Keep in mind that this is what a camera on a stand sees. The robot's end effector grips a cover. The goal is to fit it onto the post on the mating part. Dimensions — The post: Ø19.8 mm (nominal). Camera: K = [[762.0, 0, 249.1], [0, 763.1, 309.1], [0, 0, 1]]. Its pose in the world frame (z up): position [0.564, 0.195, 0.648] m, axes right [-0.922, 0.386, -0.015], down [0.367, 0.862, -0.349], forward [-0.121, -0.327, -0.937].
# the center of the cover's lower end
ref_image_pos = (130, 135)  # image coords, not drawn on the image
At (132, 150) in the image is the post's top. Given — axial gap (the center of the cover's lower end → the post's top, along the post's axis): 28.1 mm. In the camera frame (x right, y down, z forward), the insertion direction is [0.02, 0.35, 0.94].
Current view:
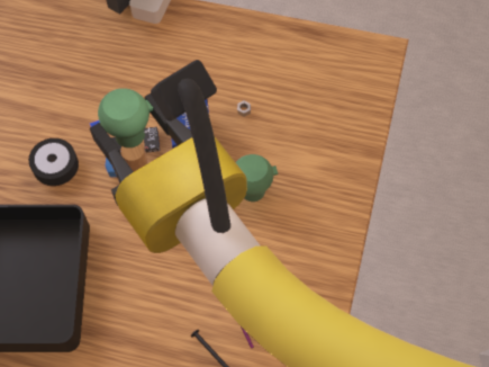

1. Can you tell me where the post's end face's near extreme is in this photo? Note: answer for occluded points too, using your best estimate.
(135, 160)

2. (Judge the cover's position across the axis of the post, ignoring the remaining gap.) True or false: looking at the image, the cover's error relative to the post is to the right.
True

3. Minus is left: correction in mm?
-1.5 mm

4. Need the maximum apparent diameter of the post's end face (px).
24 px

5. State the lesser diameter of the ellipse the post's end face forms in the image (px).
20 px

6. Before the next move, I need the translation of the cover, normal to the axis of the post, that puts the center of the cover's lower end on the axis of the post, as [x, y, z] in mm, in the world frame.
[1.0, -4.8, 0.0]

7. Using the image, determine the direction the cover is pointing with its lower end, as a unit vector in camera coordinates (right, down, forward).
[0.02, 0.35, 0.94]

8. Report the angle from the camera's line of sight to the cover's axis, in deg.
34 deg

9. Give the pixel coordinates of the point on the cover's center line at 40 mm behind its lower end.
(121, 105)

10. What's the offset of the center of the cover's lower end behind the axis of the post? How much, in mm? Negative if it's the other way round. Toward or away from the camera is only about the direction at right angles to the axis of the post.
-4.7

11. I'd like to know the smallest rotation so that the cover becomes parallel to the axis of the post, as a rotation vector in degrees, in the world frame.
[0, 0, 0]

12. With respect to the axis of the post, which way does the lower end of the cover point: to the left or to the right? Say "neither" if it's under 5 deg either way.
neither

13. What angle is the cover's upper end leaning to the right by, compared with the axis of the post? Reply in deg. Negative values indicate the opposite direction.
0

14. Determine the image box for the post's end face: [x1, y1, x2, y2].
[120, 140, 144, 160]

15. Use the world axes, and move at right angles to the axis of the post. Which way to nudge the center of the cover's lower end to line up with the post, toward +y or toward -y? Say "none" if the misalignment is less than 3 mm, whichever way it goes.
-y

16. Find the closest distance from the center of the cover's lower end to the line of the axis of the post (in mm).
5.0 mm
